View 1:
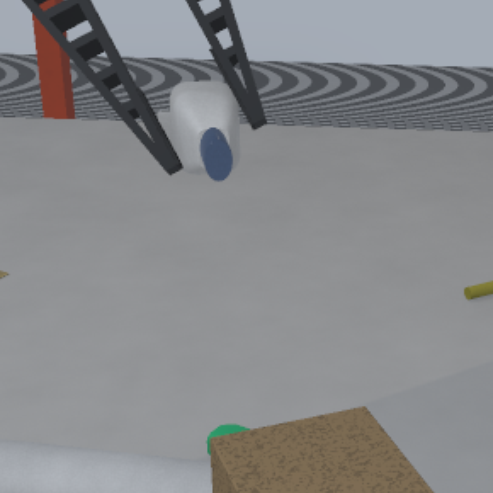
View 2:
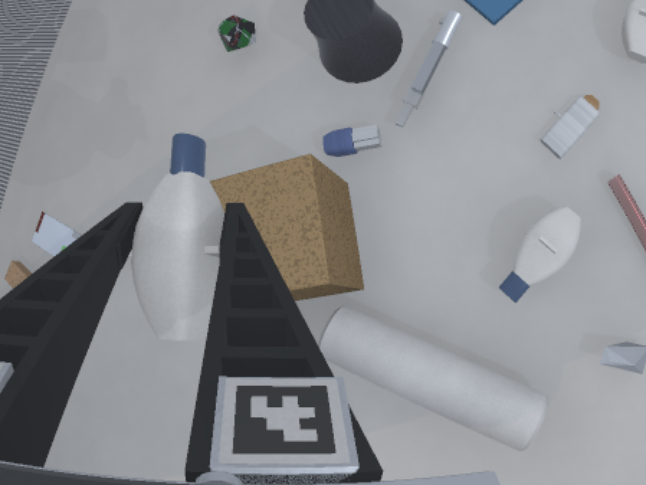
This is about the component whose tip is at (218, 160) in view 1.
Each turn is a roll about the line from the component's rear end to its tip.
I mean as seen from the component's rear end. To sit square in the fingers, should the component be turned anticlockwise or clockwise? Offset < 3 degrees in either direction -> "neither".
clockwise
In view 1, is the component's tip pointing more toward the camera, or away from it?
toward
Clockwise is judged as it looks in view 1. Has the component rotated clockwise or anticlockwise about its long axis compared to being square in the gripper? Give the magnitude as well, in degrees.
clockwise, 26.0 degrees
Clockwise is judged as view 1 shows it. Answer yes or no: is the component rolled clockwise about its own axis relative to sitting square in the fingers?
yes
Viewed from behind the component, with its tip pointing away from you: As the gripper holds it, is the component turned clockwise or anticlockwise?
anticlockwise
